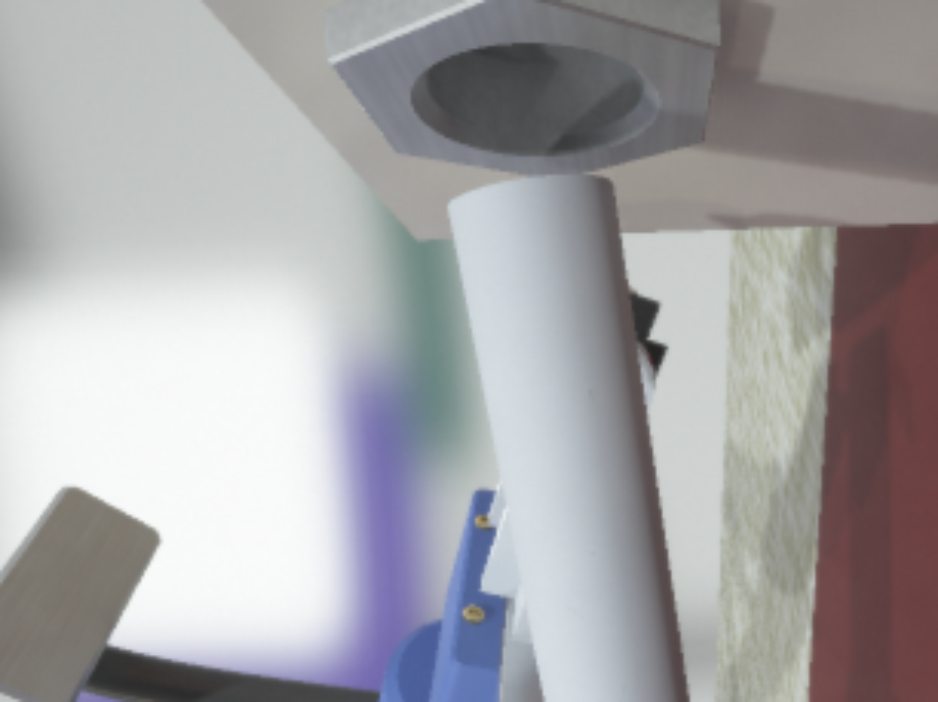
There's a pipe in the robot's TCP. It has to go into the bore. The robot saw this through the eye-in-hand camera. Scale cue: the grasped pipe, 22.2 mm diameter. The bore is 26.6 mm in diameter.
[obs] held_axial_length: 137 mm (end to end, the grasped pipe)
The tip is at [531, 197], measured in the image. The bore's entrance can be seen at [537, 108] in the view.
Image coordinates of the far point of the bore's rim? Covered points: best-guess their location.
[539, 151]
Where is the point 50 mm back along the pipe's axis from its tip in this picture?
[593, 558]
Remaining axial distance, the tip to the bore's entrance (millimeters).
8.1 mm
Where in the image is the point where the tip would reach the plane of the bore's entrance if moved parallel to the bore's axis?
[528, 132]
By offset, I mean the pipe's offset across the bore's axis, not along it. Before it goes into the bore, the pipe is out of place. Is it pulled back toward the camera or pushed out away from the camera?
Pushed out
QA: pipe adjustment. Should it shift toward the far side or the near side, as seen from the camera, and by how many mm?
Near side, 7.3 mm
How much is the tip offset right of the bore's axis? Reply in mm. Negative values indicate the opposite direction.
-1.3
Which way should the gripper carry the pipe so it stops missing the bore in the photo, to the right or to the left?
It should carry it to the right.
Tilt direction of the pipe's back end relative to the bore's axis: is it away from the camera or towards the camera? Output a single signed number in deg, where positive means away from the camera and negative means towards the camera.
+7
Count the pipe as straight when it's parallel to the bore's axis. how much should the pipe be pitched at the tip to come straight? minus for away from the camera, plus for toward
-7°
